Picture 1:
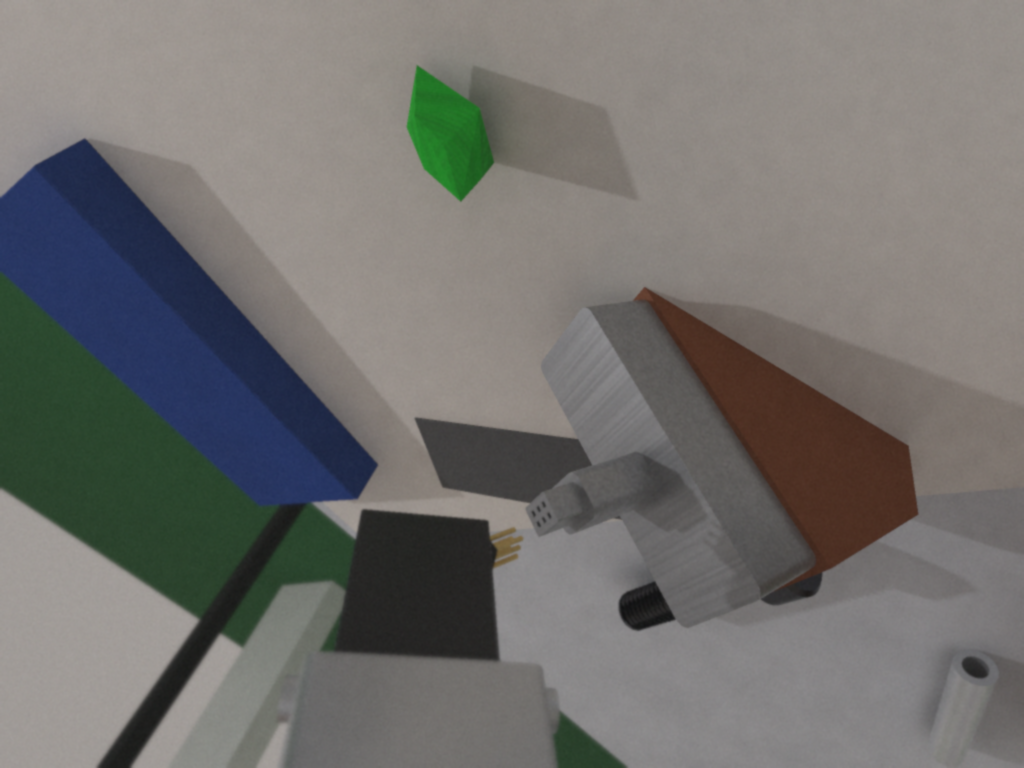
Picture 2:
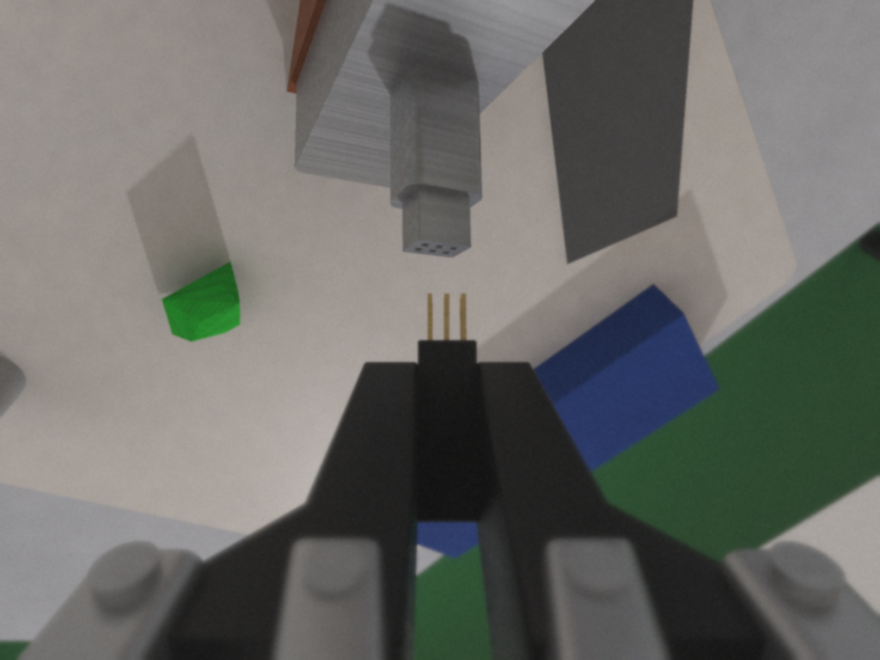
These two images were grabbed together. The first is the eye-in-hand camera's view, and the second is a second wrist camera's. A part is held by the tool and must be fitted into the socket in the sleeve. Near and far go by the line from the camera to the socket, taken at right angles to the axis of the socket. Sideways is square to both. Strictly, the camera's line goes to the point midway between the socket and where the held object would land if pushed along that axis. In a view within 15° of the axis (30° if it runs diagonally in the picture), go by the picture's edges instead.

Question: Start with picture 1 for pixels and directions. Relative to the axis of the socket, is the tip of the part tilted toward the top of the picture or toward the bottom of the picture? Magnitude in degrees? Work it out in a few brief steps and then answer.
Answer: Tip at (516, 542)
10 mm back along its center line: (474, 559)
If it were straight, that would be at (473, 558)
The difference has a component of 0.6 px toward the bottom of the picture
At about 5.36 px/mm, that's 0.6 / 5.36 = 0.1 mm
Its back end leans asin(0.1 / 10) = 1° that way, so its tip points toward the top of the picture
Final answer: 1° up

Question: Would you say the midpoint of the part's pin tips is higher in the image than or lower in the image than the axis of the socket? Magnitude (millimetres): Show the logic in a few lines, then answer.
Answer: Tip at (516, 542), socket at (540, 514)
Gap along the axis ≈ 8.5 mm
Pushed straight in, it lands at (549, 530)
Its miss has a component of 17.3 px toward the bottom of the picture
Scale that way ≈ 4.88 px/mm
Offset = 17.3 / 4.88 = 3.5 mm
Final answer: 3.5 mm lower

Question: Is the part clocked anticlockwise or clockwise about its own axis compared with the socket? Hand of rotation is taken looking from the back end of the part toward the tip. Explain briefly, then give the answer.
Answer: Across its tip, its midline runs from (511, 537) to (520, 548)
Matched to the socket, that would run from (512, 535) to (519, 550)
So it's rolled about 25° anticlockwise
Final answer: anticlockwise

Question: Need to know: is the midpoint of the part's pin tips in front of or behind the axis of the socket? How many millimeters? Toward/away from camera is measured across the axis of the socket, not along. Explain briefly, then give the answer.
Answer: Picture 1: tip at (516, 542), socket at (540, 514)
Picture 2: tip at (446, 296), socket at (436, 249)
Let g be the gap along the axis, d the offset away from picture 1's camera, and s the offset downward in picture 1
s ≈ 3.5 mm
In picture 1 it looks 6.6 mm out along the axis: 0.84 g + 0.54 d - 0.01 s = 6.6
In picture 2 it looks 1.4 mm across the axis (right is positive): 0.8 d + 0.6 s = 1.4
Solving: g = 8.5 mm, d = -0.9 mm
Final answer: 0.9 mm in front
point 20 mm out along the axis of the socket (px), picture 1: (459, 544)
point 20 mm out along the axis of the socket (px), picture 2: (438, 371)
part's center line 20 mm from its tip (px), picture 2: (447, 427)
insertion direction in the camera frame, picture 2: [-0.01, -0.99, 0.14]
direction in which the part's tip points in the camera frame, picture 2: [0.00, -0.99, 0.17]
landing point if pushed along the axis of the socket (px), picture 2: (445, 242)
